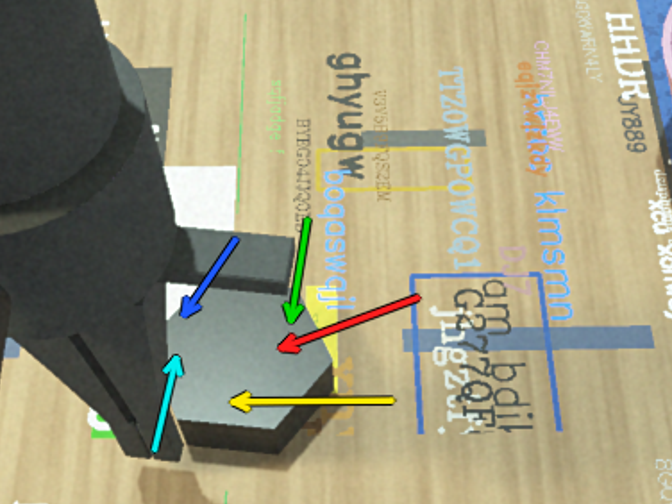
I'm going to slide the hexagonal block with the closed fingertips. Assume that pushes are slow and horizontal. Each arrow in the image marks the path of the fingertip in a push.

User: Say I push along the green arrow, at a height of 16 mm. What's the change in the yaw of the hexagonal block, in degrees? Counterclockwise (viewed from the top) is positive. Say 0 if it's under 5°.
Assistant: -6
